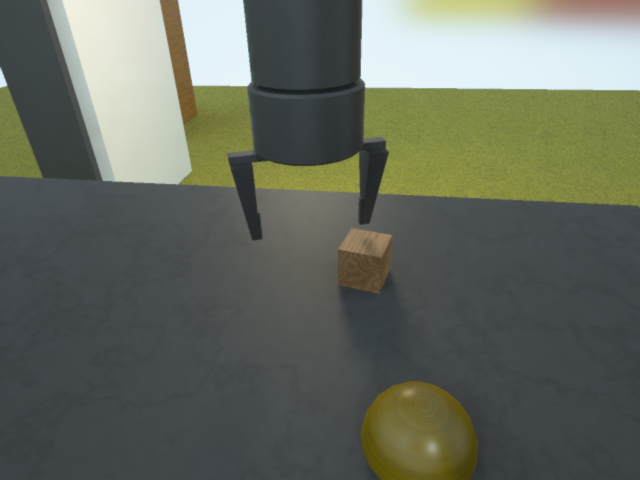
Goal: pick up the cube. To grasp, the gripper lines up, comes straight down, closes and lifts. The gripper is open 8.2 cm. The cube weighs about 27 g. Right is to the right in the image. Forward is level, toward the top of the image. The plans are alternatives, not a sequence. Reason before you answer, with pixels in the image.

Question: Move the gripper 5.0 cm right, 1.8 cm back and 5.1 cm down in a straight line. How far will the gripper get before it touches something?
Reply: Path of the gripper's tip: (311, 230) to (371, 291)
Height above the table: 4.3 cm to -0.8 cm
After 1.0 cm, a finger hits the cube at (368, 231).
Answer: About 1.0 cm

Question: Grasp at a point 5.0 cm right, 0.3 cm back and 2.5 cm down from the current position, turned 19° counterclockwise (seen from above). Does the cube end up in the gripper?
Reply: Open fingertips: (332, 272) and (407, 241)
Their height above the table: 1.8 cm
Way in: clear.
The fingers overlap it by 1.8 cm from their tips.
Width at the pads: 4.4 cm
Once gripped, the pads press on it about 25° from head-on.
Weight: about 27 g
Center of mass: (365, 260), 0.1 cm horizontally from the middle of where it's gripped
The pads can hold that.
Answer: Yes

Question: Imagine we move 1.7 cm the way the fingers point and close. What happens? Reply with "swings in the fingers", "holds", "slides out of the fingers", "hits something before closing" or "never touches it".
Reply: Open fingertips: (264, 255) and (358, 241)
Their height above the table: 2.6 cm
Way in: a finger hits the cube at (359, 230).
Answer: hits something before closing

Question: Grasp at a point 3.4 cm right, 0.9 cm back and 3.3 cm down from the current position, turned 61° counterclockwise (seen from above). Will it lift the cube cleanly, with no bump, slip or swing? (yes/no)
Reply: Open fingertips: (342, 298) and (361, 243)
Their height above the table: 1.0 cm
Way in: clear.
The fingers overlap it by 2.5 cm from their tips.
Width at the pads: 3.5 cm
Once gripped, the pads press on it head-on.
Weight: about 27 g
Center of mass: (365, 260), 1.0 cm horizontally from the middle of where it's gripped
The pads can hold that.
Answer: yes

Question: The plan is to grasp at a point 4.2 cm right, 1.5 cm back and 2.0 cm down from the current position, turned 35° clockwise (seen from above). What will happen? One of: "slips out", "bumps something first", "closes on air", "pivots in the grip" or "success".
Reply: Open fingertips: (316, 251) and (413, 269)
Their height above the table: 2.3 cm
Way in: clear.
The fingers overlap it by 1.3 cm from their tips.
Width at the pads: 3.5 cm
Once gripped, the pads press on it head-on.
Weight: about 27 g
Center of mass: (365, 260), 0.8 cm horizontally from the middle of where it's gripped
The pads can hold that.
Answer: success
